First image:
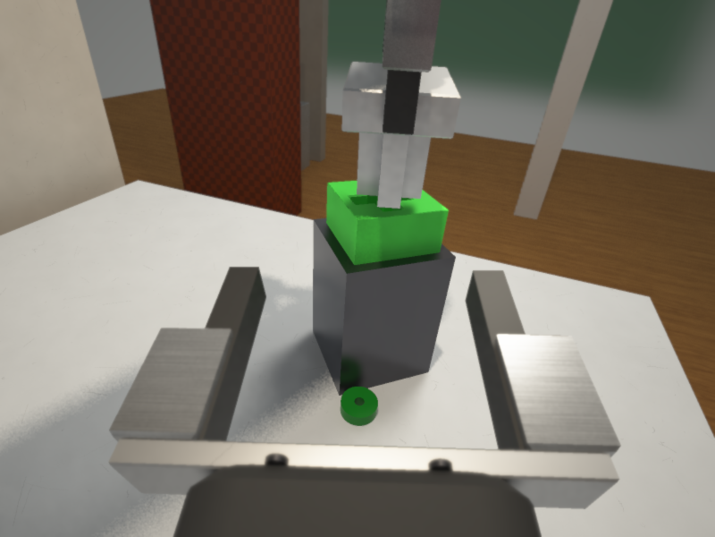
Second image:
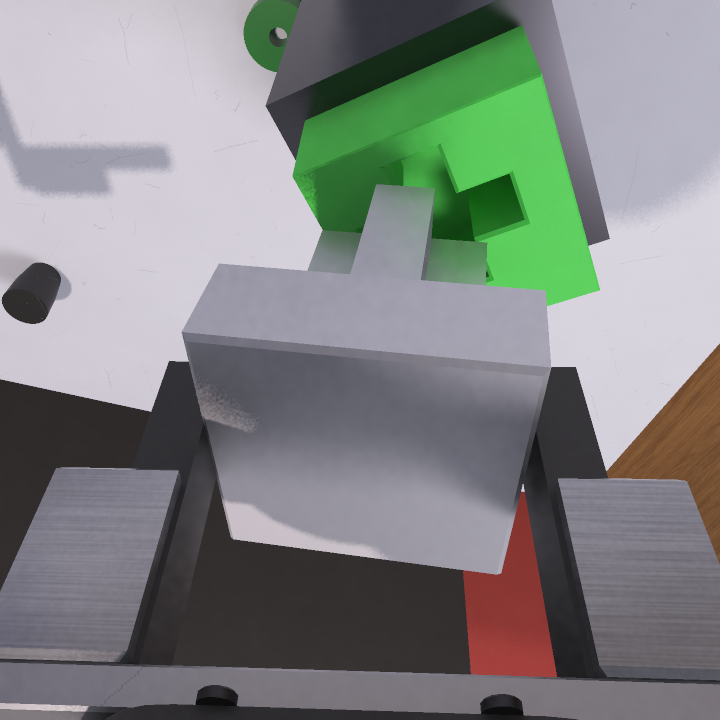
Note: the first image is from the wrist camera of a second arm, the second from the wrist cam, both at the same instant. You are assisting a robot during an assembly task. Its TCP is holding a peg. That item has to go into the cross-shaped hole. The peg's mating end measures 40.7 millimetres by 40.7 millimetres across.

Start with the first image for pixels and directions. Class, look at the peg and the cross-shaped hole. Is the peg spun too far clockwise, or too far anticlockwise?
clockwise
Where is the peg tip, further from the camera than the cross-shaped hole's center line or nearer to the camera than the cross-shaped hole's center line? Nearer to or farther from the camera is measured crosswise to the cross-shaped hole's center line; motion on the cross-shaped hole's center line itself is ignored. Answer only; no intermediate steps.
Nearer
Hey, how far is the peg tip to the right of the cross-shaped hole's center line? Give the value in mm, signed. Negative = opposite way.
+4.6
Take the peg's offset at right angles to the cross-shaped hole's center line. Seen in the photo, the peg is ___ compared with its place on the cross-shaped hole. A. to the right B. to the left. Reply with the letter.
A
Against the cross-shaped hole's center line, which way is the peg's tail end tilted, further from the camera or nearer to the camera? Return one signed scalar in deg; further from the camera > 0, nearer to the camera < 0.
-7
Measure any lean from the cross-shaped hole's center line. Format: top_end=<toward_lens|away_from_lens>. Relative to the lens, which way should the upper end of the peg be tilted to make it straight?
top_end=away_from_lens
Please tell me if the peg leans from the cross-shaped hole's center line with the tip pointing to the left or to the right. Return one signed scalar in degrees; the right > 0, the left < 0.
+1
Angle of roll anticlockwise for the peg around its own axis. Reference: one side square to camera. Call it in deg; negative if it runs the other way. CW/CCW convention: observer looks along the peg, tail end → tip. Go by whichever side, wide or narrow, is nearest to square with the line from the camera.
+3
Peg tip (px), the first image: (388,191)
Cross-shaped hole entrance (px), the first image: (380,197)
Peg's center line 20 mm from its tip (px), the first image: (391,162)
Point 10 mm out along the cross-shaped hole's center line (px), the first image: (382,183)
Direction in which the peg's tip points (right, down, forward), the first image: [-0.04, 0.77, 0.64]
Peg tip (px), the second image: (402,259)
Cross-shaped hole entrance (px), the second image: (439,227)
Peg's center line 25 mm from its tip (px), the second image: (390,321)
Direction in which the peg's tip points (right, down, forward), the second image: [0.16, -0.67, 0.73]
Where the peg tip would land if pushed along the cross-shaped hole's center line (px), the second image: (402,241)
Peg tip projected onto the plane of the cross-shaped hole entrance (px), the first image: (387,203)
